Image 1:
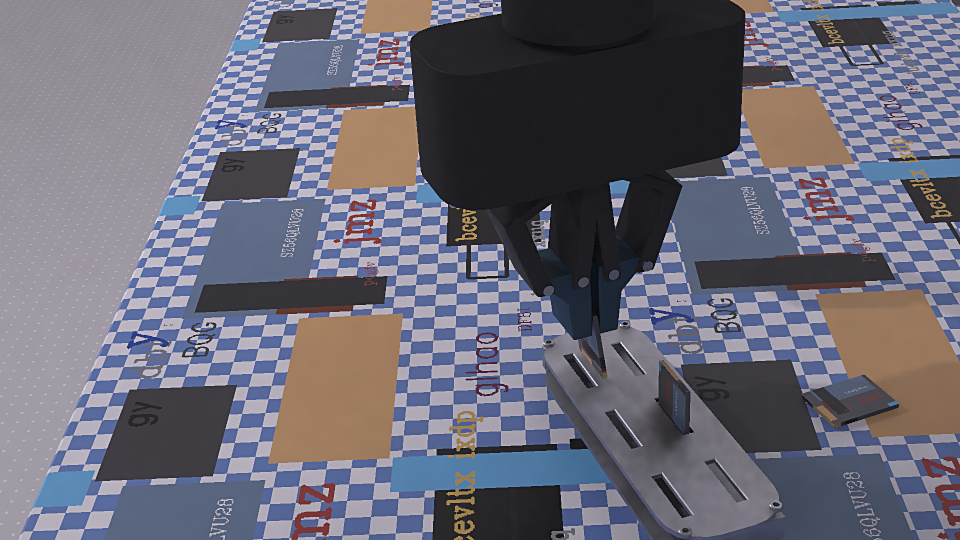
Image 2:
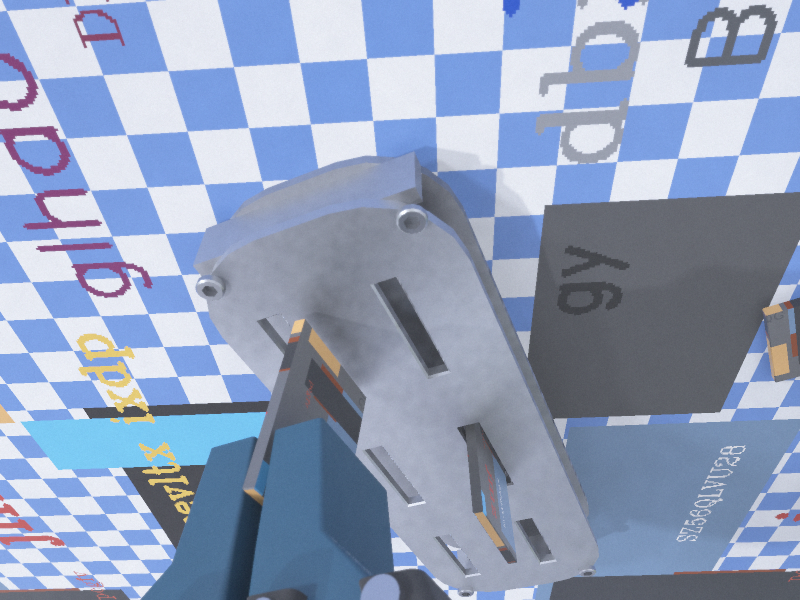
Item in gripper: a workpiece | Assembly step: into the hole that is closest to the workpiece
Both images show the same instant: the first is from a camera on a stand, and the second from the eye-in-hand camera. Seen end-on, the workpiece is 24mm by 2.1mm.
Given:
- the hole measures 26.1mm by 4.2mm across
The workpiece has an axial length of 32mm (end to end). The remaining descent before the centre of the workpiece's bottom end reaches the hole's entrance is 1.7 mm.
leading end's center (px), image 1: (593, 363)
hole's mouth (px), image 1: (580, 370)
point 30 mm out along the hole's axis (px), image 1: (578, 310)
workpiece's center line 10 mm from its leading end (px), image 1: (590, 344)
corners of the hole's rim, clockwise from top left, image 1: (564, 355), (573, 353), (596, 385), (587, 387)
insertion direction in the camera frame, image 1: [0.06, 0.86, 0.51]
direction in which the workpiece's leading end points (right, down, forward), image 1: [0.18, 0.82, 0.54]
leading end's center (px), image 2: (332, 360)
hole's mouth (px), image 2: (305, 363)
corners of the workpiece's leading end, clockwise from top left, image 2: (295, 320), (305, 317), (366, 396), (357, 398)
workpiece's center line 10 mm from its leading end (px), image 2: (321, 405)
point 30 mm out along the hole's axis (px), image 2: (284, 508)
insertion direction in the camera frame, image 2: [0.00, -0.68, 0.73]
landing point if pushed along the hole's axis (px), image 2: (333, 353)
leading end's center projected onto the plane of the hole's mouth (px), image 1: (593, 366)

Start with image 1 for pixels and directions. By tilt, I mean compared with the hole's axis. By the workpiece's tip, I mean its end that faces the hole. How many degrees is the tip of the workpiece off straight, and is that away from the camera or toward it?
3°, away from the camera

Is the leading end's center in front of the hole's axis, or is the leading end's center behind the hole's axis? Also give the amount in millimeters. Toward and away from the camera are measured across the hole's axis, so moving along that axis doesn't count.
3 mm behind

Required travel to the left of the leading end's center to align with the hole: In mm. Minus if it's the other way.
6

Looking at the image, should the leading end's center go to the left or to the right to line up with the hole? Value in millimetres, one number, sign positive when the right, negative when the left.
-6

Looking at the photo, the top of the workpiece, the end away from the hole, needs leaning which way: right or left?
right

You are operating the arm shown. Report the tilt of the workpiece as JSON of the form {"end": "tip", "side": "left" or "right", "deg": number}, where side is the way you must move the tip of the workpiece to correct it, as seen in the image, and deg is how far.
{"end": "tip", "side": "left", "deg": 7}
